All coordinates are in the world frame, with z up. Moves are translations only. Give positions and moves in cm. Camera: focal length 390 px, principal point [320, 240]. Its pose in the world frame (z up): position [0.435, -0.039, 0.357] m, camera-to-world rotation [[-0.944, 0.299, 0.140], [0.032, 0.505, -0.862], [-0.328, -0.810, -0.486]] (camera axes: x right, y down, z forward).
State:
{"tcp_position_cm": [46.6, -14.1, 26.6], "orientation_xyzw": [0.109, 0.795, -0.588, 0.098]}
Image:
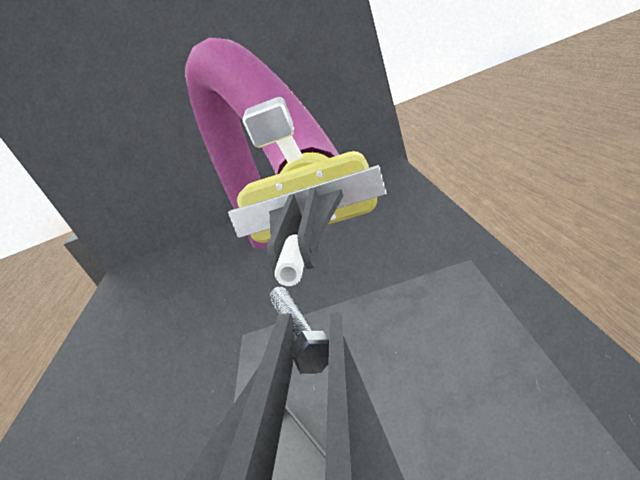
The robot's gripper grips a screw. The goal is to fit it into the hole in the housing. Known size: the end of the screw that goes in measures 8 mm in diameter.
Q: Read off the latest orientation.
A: [0.109, 0.795, -0.588, 0.098]
